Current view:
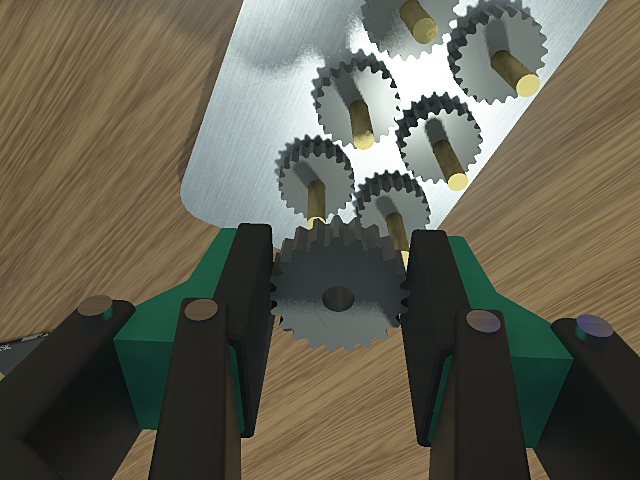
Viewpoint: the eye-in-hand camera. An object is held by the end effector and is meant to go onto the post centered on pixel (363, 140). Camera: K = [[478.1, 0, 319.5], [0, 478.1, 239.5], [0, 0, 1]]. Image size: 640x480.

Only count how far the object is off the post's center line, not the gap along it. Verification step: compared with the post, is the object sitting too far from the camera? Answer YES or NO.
YES

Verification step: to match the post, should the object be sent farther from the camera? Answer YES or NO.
NO

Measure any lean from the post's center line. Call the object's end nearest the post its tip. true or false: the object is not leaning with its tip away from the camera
false

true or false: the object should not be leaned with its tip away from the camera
true

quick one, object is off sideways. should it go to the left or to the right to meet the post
to the right
